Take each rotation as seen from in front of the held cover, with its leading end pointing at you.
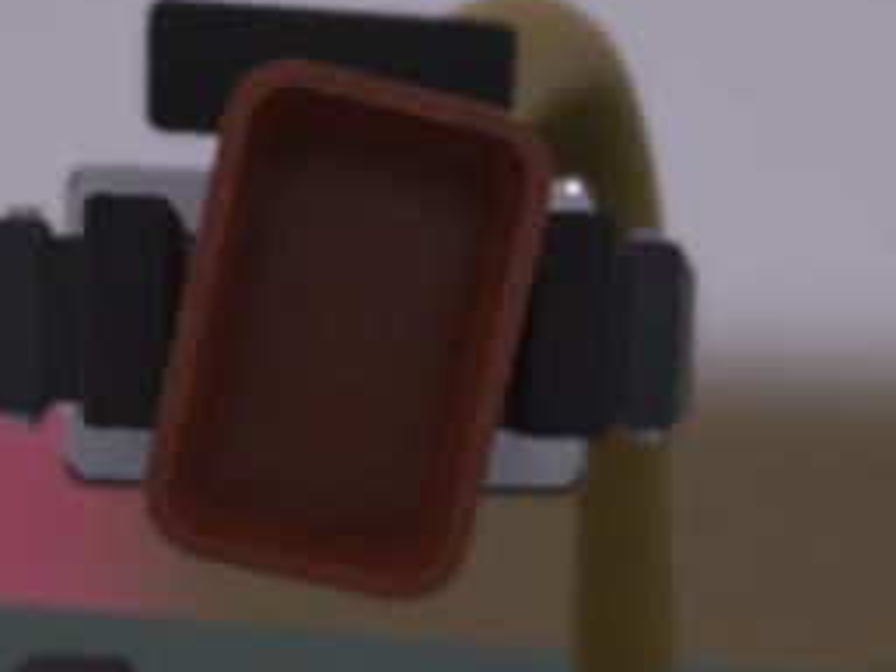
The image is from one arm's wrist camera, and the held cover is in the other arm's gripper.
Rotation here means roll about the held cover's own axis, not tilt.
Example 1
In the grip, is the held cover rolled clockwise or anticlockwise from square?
clockwise
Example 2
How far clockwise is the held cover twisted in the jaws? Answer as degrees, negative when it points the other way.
12
